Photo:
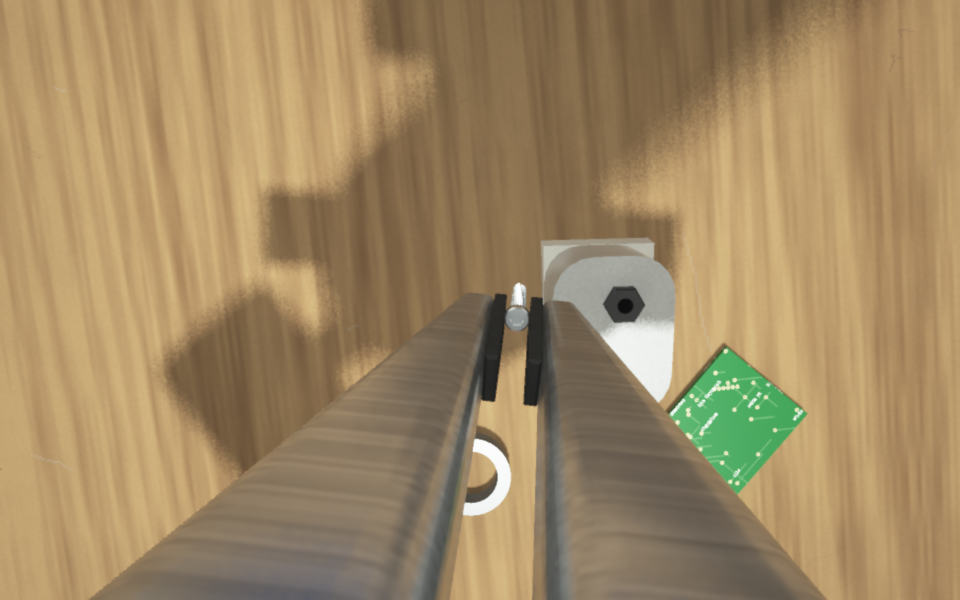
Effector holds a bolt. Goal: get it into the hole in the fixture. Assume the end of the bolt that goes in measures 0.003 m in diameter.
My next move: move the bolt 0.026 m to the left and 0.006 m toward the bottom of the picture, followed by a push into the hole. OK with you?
No. That move goes the wrong way. Swing the bolt's rear end 5° to the right, pivoting on its tip. Move the bolt 0.026 m to the right and 0.006 m toward the bottom of the picture. Then guide it straight in.
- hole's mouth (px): (625, 306)
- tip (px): (519, 289)
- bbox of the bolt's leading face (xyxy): [513, 283, 526, 296]
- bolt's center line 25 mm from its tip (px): (517, 318)
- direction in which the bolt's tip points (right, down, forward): [0.08, -0.22, 0.97]
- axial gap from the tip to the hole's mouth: 0.007 m
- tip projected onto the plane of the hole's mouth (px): (517, 283)
